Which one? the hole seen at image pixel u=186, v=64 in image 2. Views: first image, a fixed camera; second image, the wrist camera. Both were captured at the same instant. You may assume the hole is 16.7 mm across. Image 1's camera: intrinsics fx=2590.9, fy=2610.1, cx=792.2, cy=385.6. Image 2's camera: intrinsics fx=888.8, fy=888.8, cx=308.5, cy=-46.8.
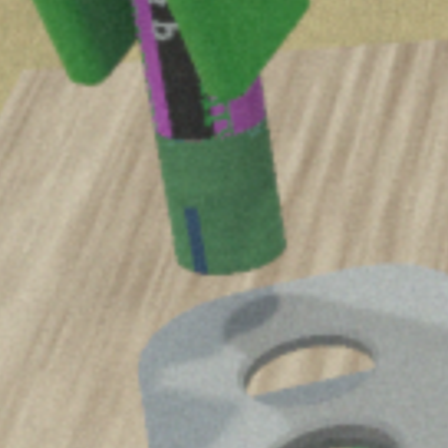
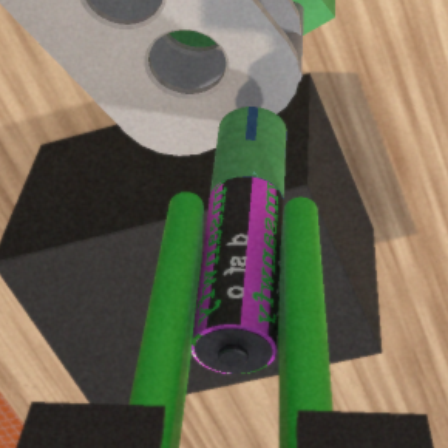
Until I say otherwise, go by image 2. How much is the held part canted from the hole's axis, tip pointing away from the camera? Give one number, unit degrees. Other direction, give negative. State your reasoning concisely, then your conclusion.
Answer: Tip at (252, 129)
50 mm back along its center line: (233, 352)
If it were straight, that would be at (231, 329)
The difference has a component of 23.5 px further from the camera
At about 4.16 px/mm, that's 23.5 / 4.16 = 5.6 mm
Its tail end leans asin(5.6 / 50) = 6° that way, so its tip points nearer to the camera
Answer: -6
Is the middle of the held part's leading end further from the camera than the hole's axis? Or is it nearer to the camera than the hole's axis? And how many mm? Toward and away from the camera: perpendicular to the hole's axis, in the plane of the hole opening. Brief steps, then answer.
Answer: Image 2: tip at (252, 129), hole at (186, 64)
Image 1: tip at (231, 253), hole at (308, 365)
Let g be the gap along the axis, d the offset away from image 2's camera, and s the offset to the right in image 2
s ≈ 16.0 mm
In image 2 it looks 10.4 mm out along the axis: 0.59 g + 0.81 d - 0.06 s = 10.4
In image 1 it looks 16.3 mm out along the axis: 0.85 g + 0.39 d + 0.37 s = 16.3
Solving: g = 8.7 mm, d = 7.7 mm
Answer: 7.7 mm further
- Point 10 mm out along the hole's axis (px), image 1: (293, 299)
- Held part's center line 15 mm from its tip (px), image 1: (214, 147)
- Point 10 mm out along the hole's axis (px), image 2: (180, 93)
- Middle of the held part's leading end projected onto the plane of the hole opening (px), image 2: (255, 103)
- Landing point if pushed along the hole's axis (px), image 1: (245, 311)
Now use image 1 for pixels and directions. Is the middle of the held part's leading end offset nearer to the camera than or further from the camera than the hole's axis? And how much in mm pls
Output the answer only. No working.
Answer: 16.6 mm further
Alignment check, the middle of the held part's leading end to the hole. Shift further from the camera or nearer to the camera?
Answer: Nearer
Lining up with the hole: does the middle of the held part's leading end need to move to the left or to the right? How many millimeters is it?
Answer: 6.3 mm right
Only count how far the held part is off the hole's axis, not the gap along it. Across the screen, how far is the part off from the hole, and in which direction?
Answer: 6.3 mm to the left
